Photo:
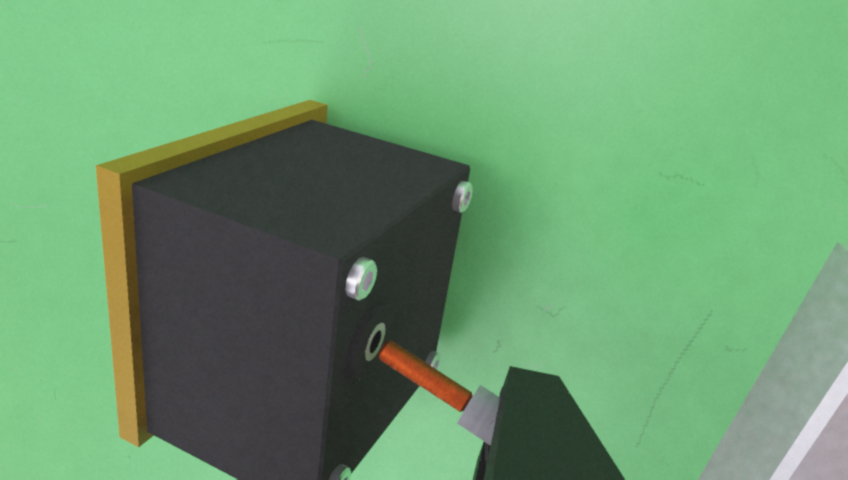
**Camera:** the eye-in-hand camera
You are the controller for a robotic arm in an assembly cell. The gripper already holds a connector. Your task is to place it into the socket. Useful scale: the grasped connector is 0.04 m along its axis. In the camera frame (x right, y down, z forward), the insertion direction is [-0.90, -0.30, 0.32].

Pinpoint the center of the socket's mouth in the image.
(375, 341)
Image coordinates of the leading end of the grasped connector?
(382, 348)
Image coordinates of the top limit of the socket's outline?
(380, 330)
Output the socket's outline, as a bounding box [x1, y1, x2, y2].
[369, 330, 381, 353]
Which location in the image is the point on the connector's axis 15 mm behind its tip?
(453, 394)
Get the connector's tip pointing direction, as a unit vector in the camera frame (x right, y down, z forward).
[-0.84, -0.50, 0.21]
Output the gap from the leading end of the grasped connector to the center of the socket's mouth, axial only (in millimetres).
2.2 mm
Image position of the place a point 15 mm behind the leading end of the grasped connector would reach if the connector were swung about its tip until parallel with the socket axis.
(459, 379)
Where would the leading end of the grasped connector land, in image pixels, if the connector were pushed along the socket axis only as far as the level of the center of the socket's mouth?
(371, 343)
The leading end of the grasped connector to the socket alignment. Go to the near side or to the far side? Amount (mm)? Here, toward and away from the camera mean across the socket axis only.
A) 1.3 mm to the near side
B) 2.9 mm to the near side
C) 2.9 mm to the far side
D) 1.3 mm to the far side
D
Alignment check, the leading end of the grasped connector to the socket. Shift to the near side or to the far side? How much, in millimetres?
Far side, 1.3 mm
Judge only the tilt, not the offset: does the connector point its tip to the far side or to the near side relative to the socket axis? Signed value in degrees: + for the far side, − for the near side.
-8.4
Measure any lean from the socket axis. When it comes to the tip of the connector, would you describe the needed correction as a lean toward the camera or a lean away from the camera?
Away
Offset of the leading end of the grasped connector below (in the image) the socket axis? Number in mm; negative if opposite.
0.6
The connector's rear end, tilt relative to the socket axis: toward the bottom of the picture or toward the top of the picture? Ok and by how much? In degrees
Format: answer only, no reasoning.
Down, 10.5°
